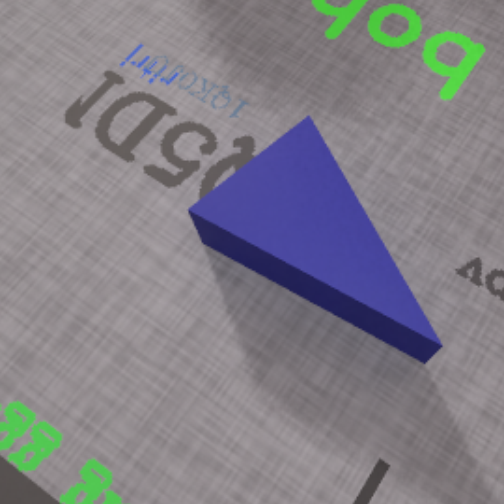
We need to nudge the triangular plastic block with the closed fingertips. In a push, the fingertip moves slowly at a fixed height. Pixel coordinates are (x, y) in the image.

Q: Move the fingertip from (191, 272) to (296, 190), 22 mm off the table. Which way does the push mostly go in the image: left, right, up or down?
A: right

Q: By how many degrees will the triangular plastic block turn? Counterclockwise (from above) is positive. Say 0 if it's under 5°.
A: -37
